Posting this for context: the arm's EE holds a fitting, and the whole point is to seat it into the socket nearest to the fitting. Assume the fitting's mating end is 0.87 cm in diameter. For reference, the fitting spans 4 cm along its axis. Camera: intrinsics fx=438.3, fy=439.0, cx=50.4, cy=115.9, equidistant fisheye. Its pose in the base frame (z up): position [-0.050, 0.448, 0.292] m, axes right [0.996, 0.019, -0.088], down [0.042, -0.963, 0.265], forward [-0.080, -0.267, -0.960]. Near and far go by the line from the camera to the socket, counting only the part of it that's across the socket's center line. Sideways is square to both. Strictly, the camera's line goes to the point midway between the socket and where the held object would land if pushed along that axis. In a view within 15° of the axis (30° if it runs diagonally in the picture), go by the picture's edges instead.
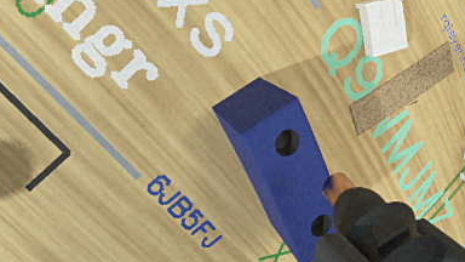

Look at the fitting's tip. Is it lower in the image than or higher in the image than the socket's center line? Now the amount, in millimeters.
Lower, 0.5 mm
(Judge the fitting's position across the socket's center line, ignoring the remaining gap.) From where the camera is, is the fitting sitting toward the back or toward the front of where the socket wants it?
back
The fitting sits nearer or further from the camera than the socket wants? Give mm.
Further, 8.4 mm.
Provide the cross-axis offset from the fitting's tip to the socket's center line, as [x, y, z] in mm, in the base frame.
[-6.8, 4.9, 0.0]
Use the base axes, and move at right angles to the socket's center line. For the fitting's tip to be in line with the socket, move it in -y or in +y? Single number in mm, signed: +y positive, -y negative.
4.9
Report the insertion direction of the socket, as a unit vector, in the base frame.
[0.00, 0.00, -1.00]
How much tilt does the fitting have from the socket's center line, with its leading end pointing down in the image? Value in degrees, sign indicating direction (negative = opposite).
-6.3
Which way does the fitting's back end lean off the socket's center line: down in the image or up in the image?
Down
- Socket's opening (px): (287, 143)
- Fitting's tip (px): (335, 185)
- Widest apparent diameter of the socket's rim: 29 px
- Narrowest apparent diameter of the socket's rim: 24 px
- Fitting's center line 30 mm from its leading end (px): (385, 251)
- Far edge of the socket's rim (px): (296, 150)
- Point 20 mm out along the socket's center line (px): (315, 166)
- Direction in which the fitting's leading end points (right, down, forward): [0.12, -0.37, 0.92]
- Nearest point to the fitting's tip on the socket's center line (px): (318, 169)
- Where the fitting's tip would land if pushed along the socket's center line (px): (303, 158)
